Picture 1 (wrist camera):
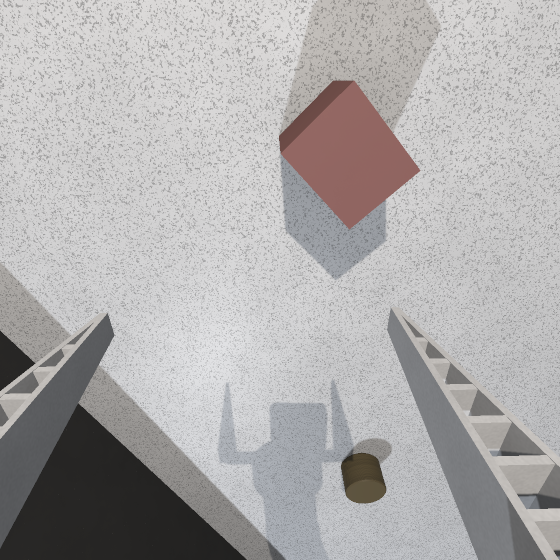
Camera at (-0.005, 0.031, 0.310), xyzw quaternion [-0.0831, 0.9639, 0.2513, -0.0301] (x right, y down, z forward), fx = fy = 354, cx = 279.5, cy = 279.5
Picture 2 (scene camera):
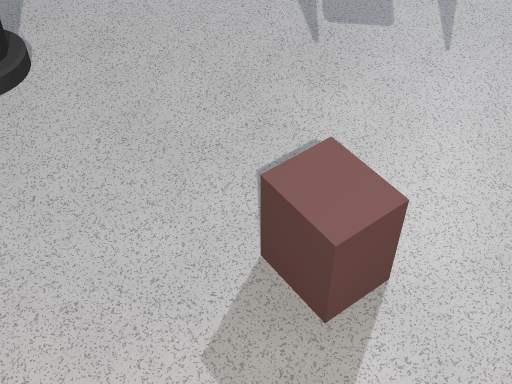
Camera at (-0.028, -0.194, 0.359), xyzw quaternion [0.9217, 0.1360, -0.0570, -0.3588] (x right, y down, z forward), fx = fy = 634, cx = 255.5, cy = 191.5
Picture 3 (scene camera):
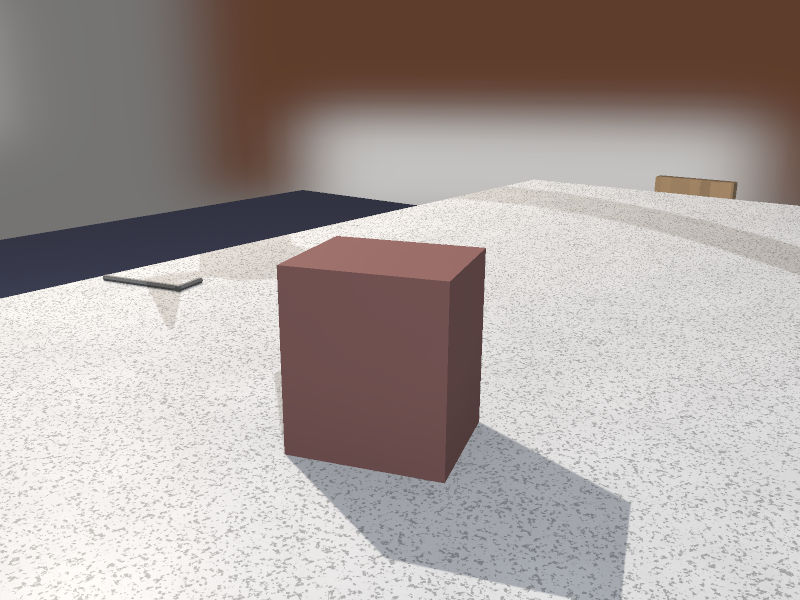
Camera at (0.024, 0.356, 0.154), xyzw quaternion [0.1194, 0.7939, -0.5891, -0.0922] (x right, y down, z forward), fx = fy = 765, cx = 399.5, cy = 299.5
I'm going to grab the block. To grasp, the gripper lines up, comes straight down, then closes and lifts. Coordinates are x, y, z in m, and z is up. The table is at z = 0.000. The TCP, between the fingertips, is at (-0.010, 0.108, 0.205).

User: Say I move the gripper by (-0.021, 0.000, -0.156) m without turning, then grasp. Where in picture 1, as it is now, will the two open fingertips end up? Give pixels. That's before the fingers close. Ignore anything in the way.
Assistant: (222, 204) and (356, 202)

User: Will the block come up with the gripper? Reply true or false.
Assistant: false

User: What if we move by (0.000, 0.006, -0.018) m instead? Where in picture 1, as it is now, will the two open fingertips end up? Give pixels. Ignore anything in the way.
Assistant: (129, 309) and (371, 305)

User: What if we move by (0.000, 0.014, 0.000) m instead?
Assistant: (113, 353) and (376, 348)

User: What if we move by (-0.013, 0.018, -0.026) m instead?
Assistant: (164, 325) and (385, 321)

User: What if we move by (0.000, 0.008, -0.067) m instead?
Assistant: (161, 261) and (349, 257)

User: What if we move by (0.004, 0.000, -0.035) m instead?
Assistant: (132, 275) and (357, 271)

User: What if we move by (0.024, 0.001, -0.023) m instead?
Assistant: (73, 286) and (317, 281)

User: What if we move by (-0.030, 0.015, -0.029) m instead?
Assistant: (204, 320) and (421, 316)

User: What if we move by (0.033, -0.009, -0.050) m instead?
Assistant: (78, 235) and (296, 231)
